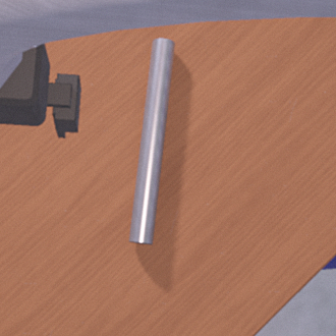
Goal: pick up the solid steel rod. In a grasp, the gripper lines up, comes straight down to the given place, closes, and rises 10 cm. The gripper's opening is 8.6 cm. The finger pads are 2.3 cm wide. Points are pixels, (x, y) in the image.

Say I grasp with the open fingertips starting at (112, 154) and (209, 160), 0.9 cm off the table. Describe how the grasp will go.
It's held firmly, and lifts cleanly.
